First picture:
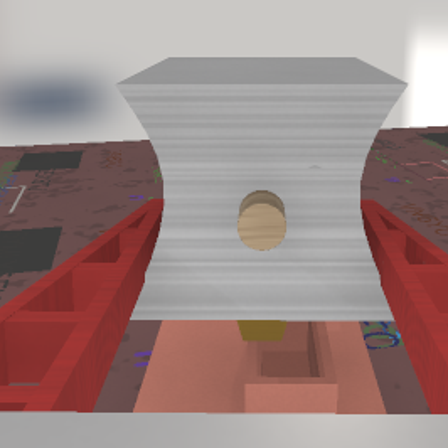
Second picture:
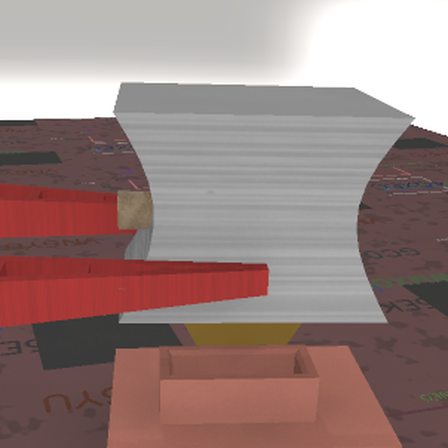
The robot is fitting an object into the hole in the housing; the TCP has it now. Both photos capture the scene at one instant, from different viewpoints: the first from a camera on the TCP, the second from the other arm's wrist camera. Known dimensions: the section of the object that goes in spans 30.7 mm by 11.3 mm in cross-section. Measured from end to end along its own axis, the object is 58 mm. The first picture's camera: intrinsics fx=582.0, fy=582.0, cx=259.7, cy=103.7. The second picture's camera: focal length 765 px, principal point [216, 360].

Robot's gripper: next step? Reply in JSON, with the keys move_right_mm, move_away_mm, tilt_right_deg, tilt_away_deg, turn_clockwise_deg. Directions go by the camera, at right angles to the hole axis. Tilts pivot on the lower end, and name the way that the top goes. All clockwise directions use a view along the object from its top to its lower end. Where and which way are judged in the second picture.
{"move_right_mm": -0.6, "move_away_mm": -6.0, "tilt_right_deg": 0, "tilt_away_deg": 0, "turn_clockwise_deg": 0}
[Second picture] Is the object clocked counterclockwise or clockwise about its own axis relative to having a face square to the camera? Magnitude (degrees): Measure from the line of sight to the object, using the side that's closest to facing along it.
7° counterclockwise
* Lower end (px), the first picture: [262, 314]
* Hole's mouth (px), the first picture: [287, 331]
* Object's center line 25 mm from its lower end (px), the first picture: [262, 211]
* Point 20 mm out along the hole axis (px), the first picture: [288, 250]
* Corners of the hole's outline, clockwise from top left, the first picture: [261, 298], [308, 298], [320, 374], [261, 373]
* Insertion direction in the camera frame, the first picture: [0.00, 0.99, 0.16]
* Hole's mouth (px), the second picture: [236, 361]
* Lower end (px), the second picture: [239, 338]
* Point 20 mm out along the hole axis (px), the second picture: [239, 285]
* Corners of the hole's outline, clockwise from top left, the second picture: [171, 351], [295, 350], [303, 371], [173, 373]
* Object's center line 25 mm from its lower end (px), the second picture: [244, 242]
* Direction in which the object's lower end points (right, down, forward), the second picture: [-0.03, 0.90, 0.44]
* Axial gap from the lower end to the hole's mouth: 3.6 mm
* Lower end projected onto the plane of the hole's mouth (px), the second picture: [239, 351]
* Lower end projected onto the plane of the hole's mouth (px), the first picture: [262, 328]
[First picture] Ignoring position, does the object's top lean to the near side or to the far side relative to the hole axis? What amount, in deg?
0°
